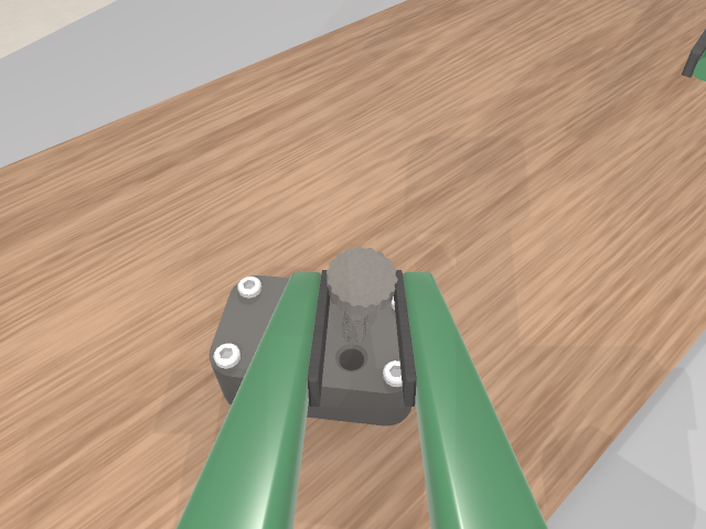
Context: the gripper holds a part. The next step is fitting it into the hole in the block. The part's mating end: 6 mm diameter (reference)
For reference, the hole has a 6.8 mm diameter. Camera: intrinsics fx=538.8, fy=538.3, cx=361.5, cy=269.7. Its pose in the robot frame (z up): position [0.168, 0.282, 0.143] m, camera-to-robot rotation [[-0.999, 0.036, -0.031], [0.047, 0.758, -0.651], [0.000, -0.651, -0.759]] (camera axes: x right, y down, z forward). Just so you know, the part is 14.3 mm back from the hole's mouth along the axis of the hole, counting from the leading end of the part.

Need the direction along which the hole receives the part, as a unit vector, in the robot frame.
[0.00, 0.00, -1.00]
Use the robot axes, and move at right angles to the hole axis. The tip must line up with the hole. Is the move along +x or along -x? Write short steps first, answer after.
Move right ≈ -0.7 mm, along [-1.00, 0.02, 0.00]
Move farther from the camera ≈ 2.0 mm, along [-0.02, -1.00, 0.00]
x: -0.7 × -1.0 + 2.0 × -0.02 = 0.7 mm
=> +x
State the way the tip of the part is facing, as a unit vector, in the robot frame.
[0.07, -0.15, -0.99]
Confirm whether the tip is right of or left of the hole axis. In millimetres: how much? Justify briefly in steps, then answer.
Tip at (353, 333), hole at (351, 357)
Gap along the axis ≈ 14.3 mm
Pushed straight in, it lands at (354, 364)
Its miss has a component of 2.7 px right
Scale that way ≈ 3.77 px/mm
Offset = 2.7 / 3.77 = 0.7 mm
=> right, 0.7 mm
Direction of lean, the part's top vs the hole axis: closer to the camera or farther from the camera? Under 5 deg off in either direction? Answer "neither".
closer
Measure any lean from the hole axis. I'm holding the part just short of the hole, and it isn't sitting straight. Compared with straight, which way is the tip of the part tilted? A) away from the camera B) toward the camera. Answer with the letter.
A
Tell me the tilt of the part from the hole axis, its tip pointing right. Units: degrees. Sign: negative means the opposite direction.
-4
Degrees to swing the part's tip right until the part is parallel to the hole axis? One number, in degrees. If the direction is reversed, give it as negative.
4
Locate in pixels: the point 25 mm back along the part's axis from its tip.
(361, 281)
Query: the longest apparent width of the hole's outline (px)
25 px
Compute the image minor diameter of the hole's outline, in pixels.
22 px
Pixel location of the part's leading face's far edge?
(353, 323)
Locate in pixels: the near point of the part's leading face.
(353, 344)
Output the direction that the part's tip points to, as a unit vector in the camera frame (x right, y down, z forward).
[-0.08, 0.53, 0.84]
